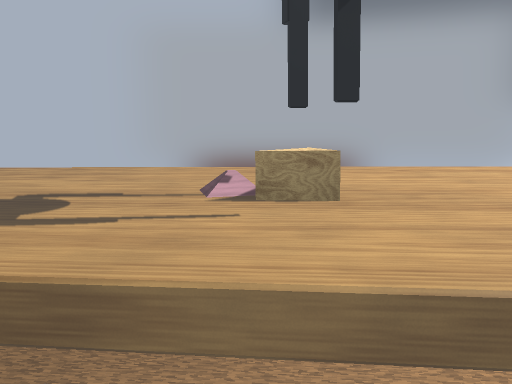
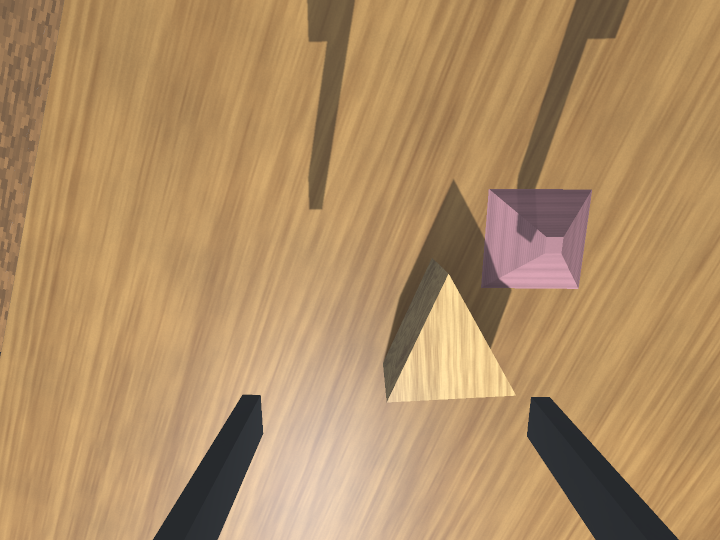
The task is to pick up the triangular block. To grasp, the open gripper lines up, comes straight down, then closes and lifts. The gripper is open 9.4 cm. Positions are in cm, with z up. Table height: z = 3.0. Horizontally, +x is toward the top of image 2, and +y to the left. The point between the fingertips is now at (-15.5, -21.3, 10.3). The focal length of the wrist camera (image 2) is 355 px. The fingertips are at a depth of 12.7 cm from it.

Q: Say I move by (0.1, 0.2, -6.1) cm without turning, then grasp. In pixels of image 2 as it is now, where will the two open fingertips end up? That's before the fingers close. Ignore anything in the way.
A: (292, 340) and (471, 341)

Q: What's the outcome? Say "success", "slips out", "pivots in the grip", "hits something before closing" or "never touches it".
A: hits something before closing
